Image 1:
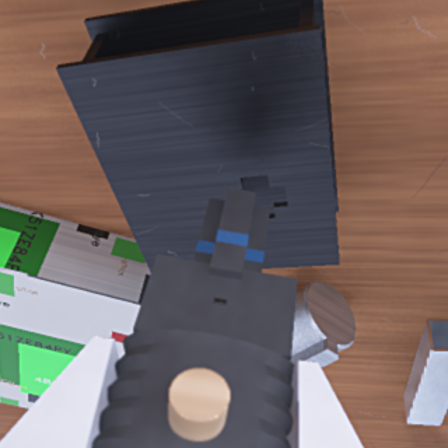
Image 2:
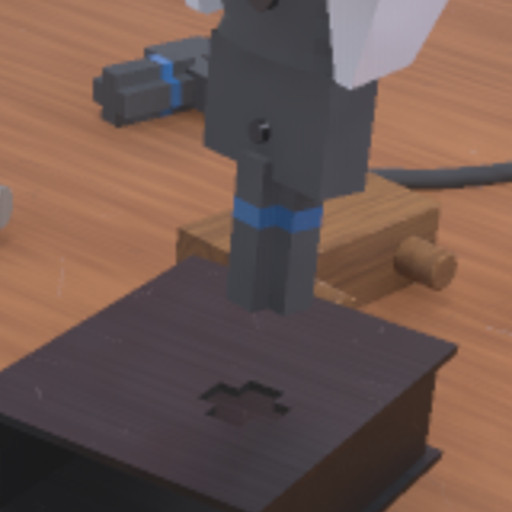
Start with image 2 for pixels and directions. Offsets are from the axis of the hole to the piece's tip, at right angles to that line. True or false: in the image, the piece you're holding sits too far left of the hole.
False
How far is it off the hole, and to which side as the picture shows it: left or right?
2.9 mm to the right
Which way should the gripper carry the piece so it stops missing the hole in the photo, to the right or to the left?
It should carry it to the left.
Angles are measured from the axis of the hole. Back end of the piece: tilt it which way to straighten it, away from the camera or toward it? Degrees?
Toward the camera, 3.5°
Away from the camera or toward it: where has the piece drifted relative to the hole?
Away from it
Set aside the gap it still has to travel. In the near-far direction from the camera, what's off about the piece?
It's too far from the camera.
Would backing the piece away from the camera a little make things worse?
Yes
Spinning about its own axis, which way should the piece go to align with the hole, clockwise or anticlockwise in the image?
It should go anticlockwise.
